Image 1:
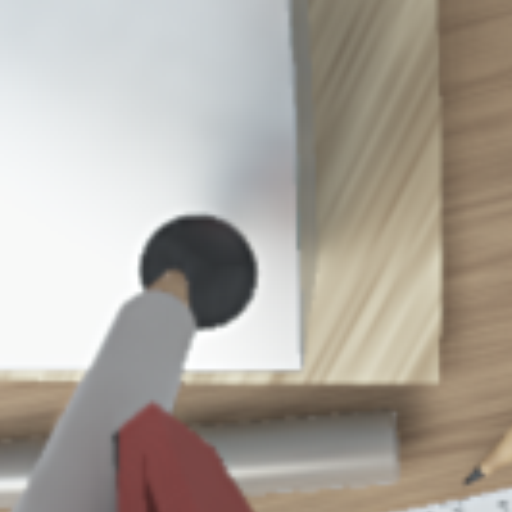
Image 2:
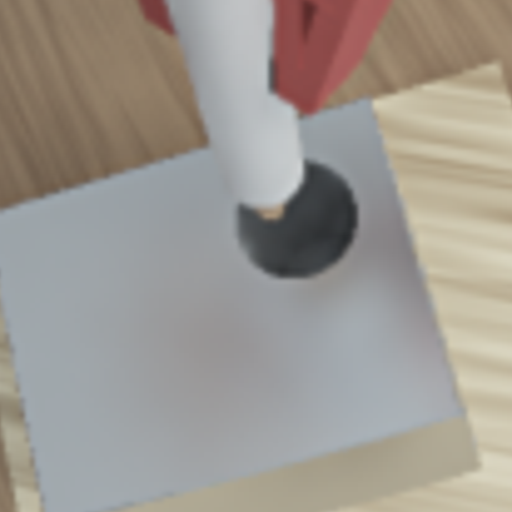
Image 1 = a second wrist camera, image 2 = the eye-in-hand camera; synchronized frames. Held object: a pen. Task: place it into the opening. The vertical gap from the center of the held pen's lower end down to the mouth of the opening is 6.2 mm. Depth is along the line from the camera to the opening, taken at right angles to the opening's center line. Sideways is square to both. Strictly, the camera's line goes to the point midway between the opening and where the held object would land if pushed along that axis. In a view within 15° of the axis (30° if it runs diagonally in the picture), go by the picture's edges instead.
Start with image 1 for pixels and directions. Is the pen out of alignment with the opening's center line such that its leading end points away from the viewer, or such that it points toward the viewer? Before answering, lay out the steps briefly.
Leading end at (180, 267)
50 mm back along its center line: (101, 453)
If it were straight, that would be at (99, 399)
The difference has a component of 47.8 px away from the viewer
At about 9.49 px/mm, that's 47.8 / 9.49 = 5.0 mm
Its rear end leans asin(5.0 / 50) = 6° that way, so its leading end points toward the viewer
So: toward
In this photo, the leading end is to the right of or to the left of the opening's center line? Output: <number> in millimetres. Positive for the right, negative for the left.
-2.5
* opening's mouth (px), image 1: (197, 273)
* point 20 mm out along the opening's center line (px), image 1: (175, 314)
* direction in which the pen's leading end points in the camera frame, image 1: [0.25, -0.39, 0.89]
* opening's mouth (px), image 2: (296, 218)
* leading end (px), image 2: (273, 220)
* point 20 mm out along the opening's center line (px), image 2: (269, 173)
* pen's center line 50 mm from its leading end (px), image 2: (239, 70)
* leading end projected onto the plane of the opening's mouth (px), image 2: (281, 233)
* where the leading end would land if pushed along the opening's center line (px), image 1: (186, 256)
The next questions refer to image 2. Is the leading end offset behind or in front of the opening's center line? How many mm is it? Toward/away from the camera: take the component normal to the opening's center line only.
in front, 0.7 mm
